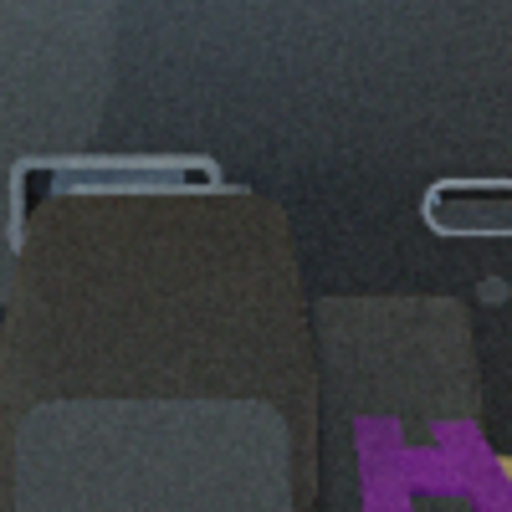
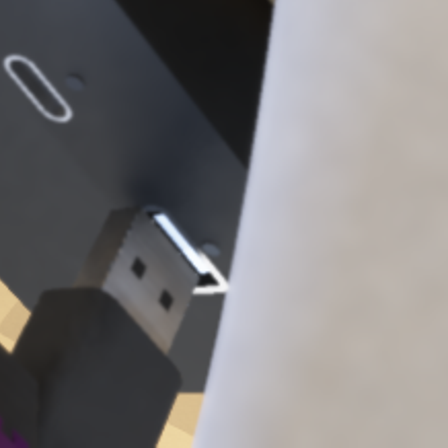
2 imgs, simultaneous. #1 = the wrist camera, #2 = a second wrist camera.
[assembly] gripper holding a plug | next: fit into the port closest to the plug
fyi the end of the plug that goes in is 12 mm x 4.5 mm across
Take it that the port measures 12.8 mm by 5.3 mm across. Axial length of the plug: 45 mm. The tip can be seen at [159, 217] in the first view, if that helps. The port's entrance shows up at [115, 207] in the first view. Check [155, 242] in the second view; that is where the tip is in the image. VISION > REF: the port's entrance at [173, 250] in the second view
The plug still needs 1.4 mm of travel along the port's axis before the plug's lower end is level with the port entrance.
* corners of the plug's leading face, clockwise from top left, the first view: [70, 183], [247, 183], [247, 251], [70, 251]
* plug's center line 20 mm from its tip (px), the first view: [157, 312]
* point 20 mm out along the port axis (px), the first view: [107, 300]
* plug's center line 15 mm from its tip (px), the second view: [102, 359]
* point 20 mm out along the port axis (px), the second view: [103, 407]
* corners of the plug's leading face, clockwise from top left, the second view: [109, 208], [141, 204], [201, 277], [169, 279]
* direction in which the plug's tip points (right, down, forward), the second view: [0.41, -0.65, 0.65]
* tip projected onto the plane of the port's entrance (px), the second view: [160, 232]
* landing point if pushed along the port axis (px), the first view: [159, 211]
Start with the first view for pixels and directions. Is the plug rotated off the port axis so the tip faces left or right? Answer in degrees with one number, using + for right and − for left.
0
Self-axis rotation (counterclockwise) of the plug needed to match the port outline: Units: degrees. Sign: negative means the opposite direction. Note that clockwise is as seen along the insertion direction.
0
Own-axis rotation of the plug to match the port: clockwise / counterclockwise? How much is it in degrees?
0°
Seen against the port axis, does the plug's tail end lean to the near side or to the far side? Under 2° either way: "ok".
ok
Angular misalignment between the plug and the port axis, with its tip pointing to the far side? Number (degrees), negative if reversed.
0
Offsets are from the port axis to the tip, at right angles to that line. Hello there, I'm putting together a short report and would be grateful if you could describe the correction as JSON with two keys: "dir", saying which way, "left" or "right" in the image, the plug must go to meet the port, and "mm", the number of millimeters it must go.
{"dir": "left", "mm": 3}
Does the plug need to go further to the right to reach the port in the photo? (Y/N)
N
